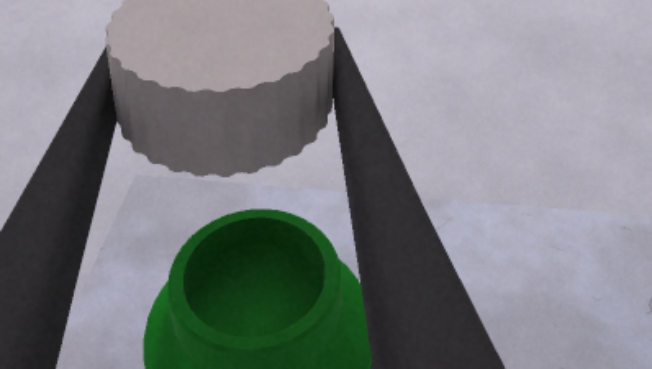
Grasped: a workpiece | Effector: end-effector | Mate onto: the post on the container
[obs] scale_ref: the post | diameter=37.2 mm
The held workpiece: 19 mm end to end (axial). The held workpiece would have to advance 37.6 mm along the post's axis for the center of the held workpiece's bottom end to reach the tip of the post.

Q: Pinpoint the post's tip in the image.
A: [254, 272]
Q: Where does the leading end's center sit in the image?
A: [225, 100]
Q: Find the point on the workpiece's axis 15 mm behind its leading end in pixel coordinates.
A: [222, 38]
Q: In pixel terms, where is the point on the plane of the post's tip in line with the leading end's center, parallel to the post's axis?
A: [239, 230]
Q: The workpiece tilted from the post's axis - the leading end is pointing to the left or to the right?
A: left
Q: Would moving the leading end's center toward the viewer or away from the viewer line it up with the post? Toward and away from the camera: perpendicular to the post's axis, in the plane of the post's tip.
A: toward
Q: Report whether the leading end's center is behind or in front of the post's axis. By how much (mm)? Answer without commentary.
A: behind, 11.9 mm
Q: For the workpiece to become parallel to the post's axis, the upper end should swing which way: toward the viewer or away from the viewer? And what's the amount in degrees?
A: 0 degrees
